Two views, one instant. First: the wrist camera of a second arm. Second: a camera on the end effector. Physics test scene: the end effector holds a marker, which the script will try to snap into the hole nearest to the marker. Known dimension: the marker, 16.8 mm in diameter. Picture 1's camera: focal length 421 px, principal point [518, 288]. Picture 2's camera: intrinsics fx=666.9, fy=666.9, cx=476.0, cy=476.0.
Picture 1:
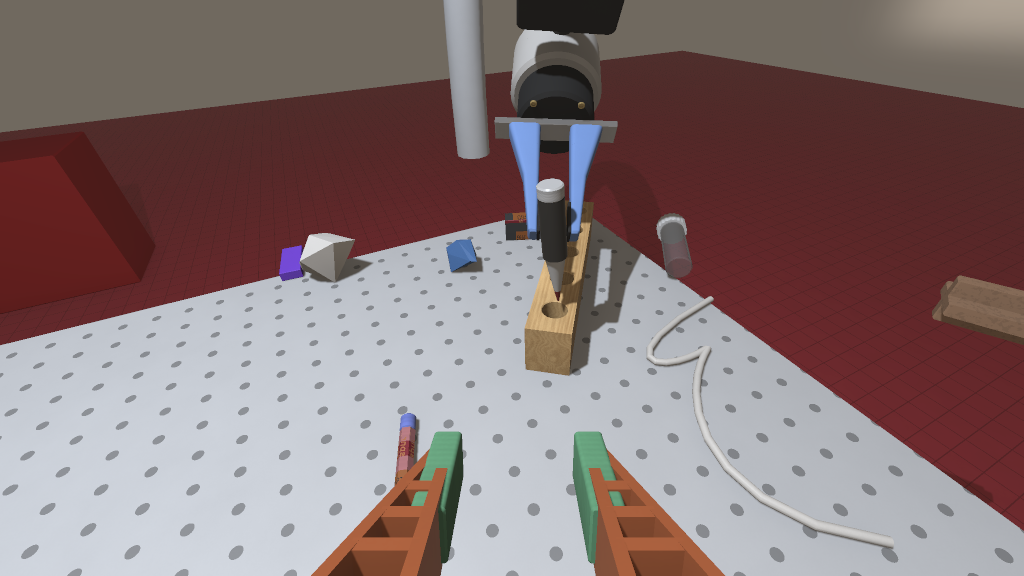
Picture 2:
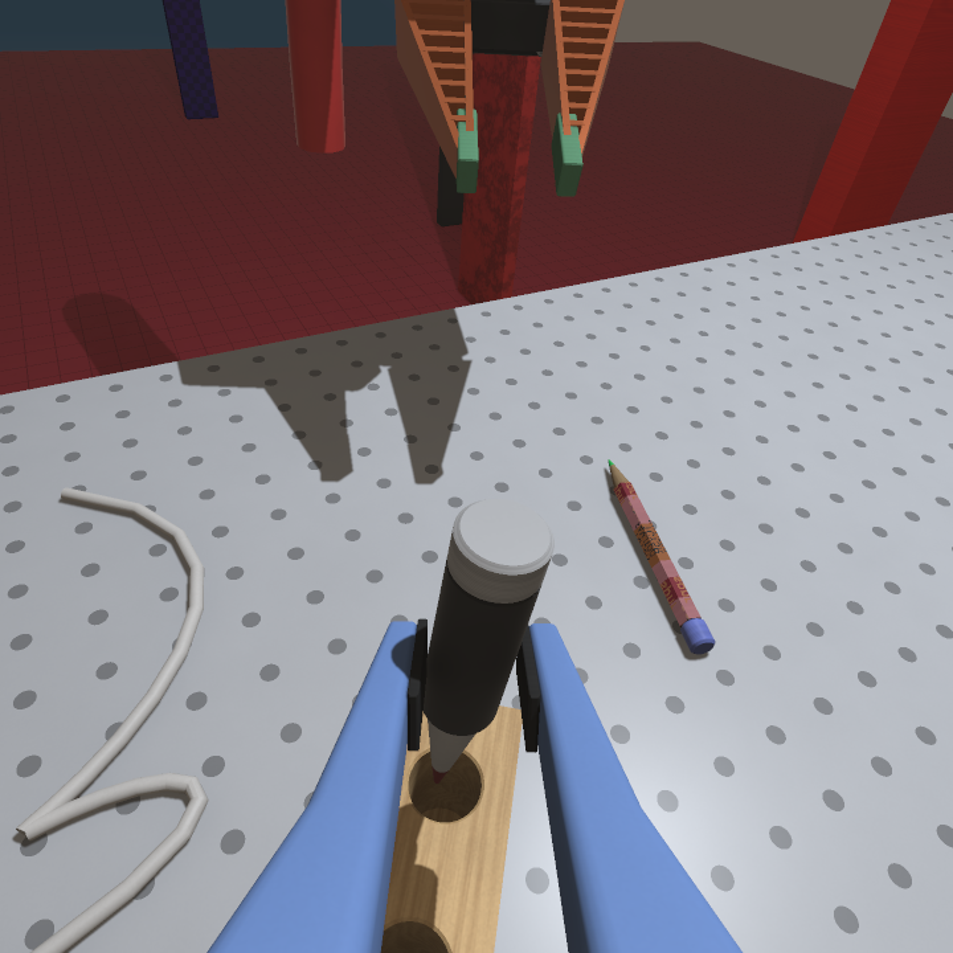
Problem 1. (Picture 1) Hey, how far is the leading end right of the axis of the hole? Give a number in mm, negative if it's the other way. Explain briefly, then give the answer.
Leading end at [558, 300], hole at [554, 309]
Gap along the axis ≈ 6.8 mm
Pushed straight in, it lands at [557, 307]
Its miss has a component of 2.9 px right
Scale that way ≈ 1.37 px/mm
Offset = 2.9 / 1.37 = 2.1 mm
Answer: 2.1
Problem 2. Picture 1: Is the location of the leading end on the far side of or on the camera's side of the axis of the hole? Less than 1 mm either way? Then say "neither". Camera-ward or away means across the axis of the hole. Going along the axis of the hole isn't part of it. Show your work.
Picture 1: leading end at [558, 300], hole at [554, 309]
Picture 2: leading end at [437, 780], hole at [445, 782]
Let g be the gap along the axis, d the offset away from picture 1's camera, and s the offset to the right in picture 1
s ≈ 2.2 mm
In picture 1 it looks 6.8 mm out along the axis: 0.77 g + 0.64 d = 6.8
In picture 2 it looks 0.4 mm out along the axis: 0.39 g - 0.92 d - 0.02 s = 0.4
Solving: g = 6.8 mm, d = 2.4 mm
Answer: far side
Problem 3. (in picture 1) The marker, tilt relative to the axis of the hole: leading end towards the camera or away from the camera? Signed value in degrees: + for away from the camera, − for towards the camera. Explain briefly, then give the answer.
If it were straight, the marker would be seen about 52° from end-on
It's seen about 50° from end-on
Its rear end leans 52 - 50 = 2° towards the camera, so its leading end points away from the camera
Answer: 2
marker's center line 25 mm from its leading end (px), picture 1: [556, 272]
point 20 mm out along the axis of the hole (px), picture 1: [555, 287]
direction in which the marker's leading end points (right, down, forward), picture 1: [0.11, 0.79, 0.61]
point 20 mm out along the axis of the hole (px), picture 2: [449, 746]
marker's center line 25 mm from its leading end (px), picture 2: [450, 730]
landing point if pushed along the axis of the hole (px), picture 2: [436, 791]
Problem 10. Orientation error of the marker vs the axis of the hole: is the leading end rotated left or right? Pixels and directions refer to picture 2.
left
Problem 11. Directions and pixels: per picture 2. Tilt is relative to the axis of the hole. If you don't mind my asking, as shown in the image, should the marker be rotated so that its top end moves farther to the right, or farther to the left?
Its top end should move 5° farther to the left.
